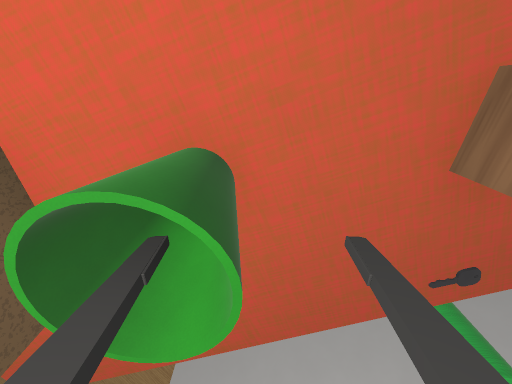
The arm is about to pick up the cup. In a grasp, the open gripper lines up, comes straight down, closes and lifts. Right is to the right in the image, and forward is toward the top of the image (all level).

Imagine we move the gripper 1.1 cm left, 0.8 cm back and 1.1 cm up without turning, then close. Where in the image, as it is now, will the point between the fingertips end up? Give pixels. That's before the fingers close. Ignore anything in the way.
(227, 274)

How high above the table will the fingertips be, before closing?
9.9 cm

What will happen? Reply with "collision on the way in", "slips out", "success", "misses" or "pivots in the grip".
success
